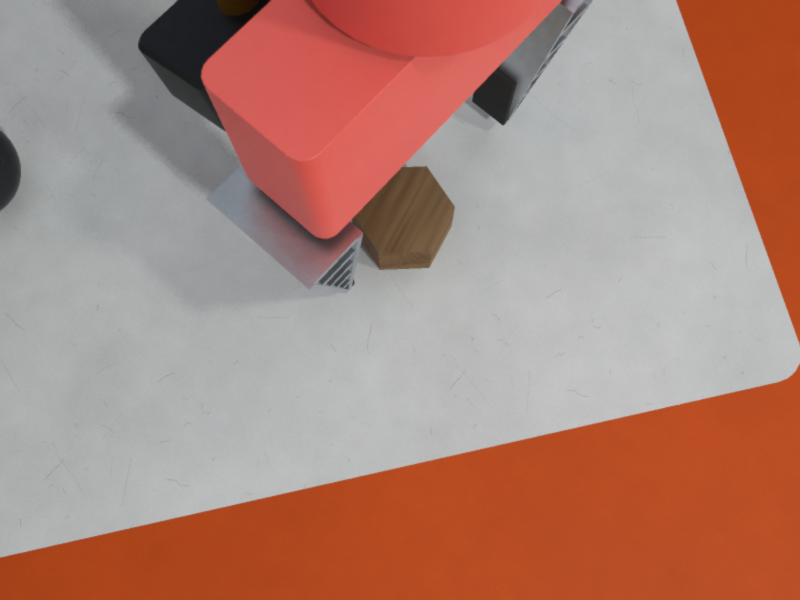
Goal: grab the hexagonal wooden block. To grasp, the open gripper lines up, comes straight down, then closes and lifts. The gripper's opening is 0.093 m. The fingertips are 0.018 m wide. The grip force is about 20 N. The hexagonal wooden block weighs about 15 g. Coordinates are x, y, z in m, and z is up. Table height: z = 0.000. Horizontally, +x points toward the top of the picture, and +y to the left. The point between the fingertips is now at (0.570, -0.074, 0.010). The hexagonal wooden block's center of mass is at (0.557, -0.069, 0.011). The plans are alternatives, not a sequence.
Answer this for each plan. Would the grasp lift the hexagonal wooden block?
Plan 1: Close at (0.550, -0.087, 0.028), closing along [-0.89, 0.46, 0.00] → No
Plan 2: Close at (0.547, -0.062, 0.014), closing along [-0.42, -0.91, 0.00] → Yes
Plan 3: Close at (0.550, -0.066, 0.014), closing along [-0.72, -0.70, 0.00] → Yes
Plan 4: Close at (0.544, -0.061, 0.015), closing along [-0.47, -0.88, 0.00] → Yes
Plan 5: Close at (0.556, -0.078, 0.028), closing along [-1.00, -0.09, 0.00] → No
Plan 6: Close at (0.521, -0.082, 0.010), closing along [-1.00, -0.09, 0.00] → No
